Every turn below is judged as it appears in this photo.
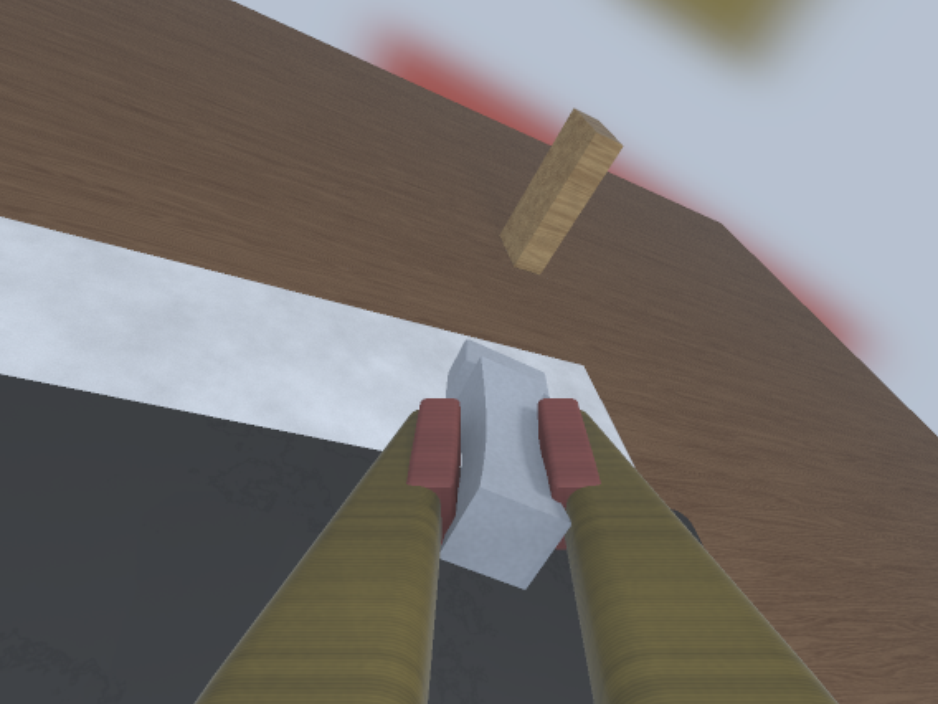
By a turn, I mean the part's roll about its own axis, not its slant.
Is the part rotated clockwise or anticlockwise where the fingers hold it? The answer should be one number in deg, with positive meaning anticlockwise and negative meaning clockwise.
-26
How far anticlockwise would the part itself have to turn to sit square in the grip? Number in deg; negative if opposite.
26
